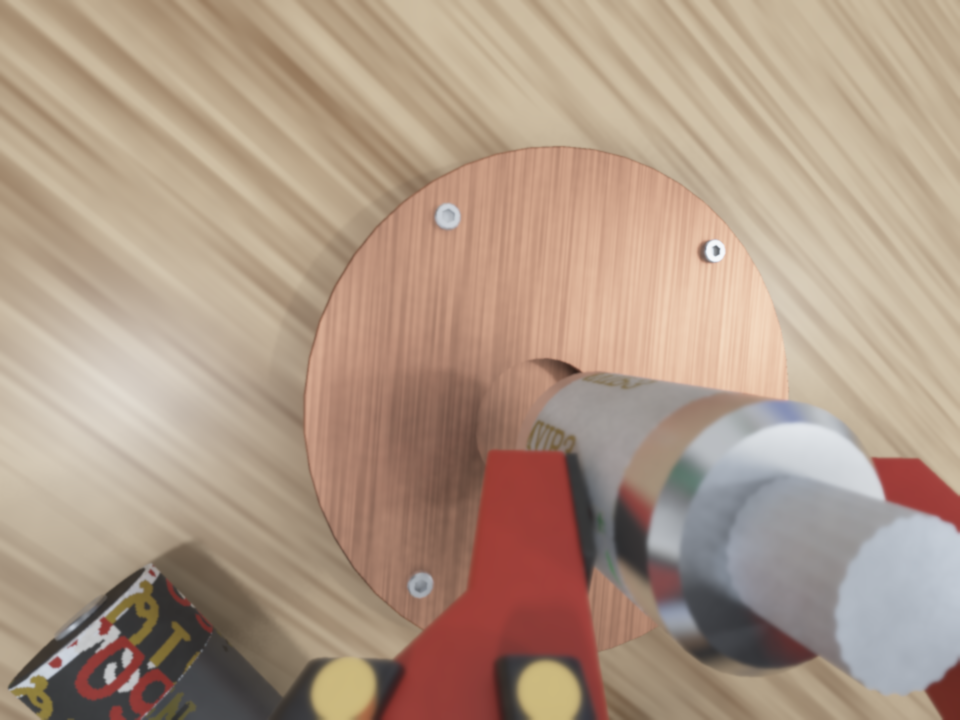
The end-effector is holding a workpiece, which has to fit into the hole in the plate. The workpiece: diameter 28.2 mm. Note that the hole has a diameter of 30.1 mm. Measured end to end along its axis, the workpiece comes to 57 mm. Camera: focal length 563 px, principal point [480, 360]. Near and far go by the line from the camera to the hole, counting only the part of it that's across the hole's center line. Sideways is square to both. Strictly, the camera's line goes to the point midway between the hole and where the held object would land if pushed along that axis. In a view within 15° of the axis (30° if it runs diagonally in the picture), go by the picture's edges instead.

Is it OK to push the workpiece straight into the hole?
Yes. It's lined up and straight, so push it straight in.
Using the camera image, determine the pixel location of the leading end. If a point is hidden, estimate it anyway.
[588, 450]
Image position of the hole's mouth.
[542, 426]
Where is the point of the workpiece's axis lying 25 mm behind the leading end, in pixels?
[669, 489]
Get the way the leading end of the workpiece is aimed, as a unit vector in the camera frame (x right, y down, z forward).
[-0.24, -0.05, 0.97]
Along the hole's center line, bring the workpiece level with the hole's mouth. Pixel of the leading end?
[540, 427]
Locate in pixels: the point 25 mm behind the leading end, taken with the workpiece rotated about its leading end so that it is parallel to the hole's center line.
[669, 489]
